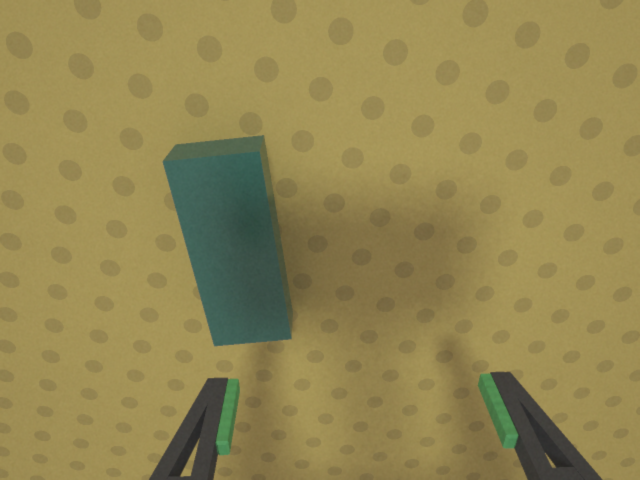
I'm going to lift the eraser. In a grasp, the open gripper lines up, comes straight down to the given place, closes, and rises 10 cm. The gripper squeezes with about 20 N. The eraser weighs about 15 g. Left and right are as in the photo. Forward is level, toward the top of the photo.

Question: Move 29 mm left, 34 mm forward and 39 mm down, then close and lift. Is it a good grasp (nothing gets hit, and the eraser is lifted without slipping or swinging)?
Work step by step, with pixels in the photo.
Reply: Open fingertips: (134, 177) and (341, 174)
Their height above the table: 7 mm
Way in: clear.
The fingers overlap it by 6 mm from their tips.
Width at the pads: 23 mm
Once gripped, the pads press on it head-on.
Weight: about 15 g
Center of mass: (237, 248), 22 mm horizontally from the middle of where it's gripped
The pads can hold that.
Answer: Yes.
